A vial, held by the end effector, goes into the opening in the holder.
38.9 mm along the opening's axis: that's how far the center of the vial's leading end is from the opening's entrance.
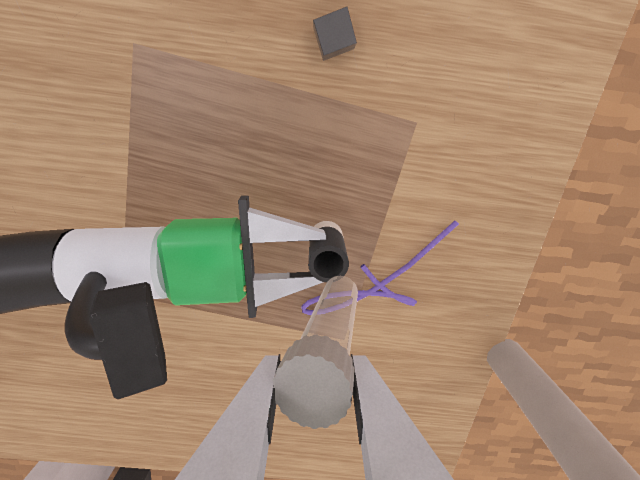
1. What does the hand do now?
Swing the vial's rear end 8.6° right and 12.2° away from the camera, pivoting on its tip. Shift the vial 6.6 mm left and 1.1 mm toward the camera. Then slide it straight in.
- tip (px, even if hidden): (341, 291)
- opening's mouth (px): (328, 264)
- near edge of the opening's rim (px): (327, 250)
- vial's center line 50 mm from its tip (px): (331, 325)
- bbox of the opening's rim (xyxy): [313, 250, 343, 278]
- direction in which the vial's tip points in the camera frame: [0.16, -0.17, 0.97]
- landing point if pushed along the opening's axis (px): (337, 265)
